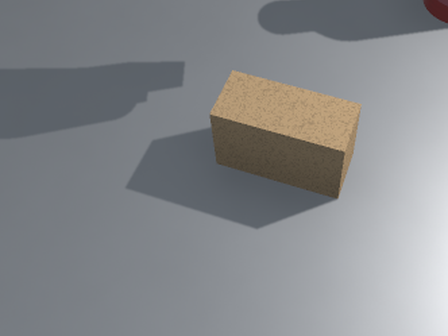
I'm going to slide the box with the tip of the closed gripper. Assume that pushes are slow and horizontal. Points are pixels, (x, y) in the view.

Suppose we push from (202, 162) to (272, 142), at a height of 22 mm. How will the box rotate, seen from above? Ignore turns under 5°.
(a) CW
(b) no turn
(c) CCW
a
